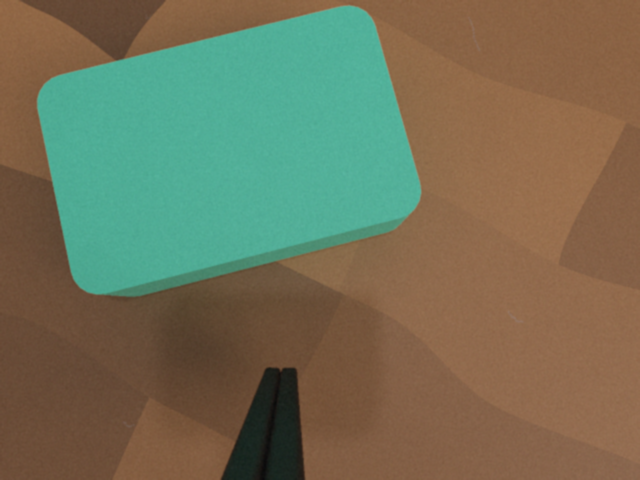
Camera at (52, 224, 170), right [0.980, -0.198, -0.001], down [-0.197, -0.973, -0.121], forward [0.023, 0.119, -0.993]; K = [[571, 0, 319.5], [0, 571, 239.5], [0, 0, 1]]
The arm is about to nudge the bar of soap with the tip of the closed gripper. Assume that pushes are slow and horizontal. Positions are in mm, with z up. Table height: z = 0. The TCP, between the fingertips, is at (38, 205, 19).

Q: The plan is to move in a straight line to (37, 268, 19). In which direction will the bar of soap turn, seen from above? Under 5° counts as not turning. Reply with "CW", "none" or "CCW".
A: none
